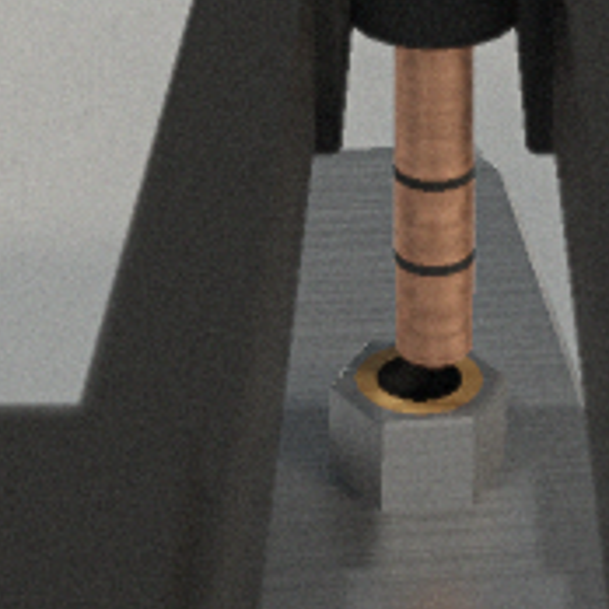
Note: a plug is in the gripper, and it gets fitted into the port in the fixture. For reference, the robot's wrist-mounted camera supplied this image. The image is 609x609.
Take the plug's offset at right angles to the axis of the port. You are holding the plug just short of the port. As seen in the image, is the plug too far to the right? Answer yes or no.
Yes
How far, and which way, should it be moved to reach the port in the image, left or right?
1.2 mm left
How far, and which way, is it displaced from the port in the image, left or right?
1.2 mm right
